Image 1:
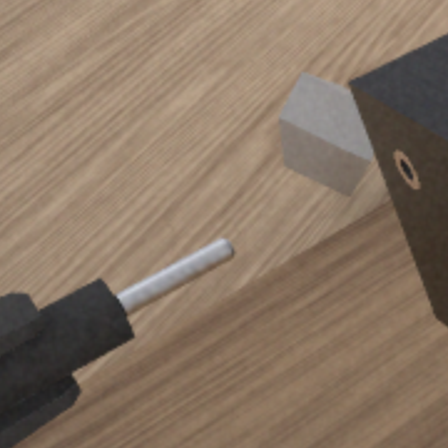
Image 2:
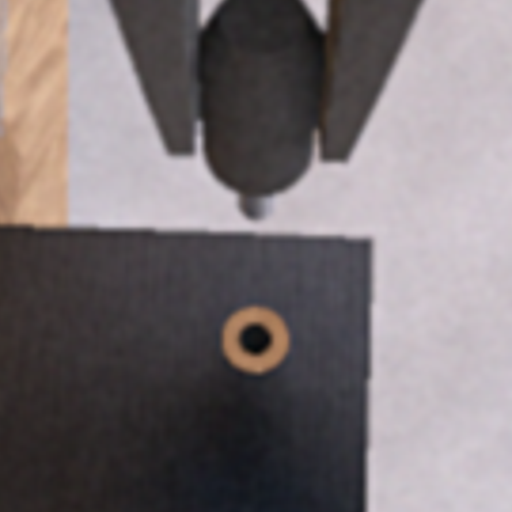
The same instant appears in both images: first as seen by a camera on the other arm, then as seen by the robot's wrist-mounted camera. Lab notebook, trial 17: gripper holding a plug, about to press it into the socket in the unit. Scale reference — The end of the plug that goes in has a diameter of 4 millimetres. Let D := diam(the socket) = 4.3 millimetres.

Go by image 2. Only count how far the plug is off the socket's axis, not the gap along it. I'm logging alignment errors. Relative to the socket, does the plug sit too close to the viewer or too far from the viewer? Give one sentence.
It sits too far from the viewer.
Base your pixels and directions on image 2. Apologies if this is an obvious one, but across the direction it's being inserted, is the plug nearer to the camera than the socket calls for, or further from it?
further
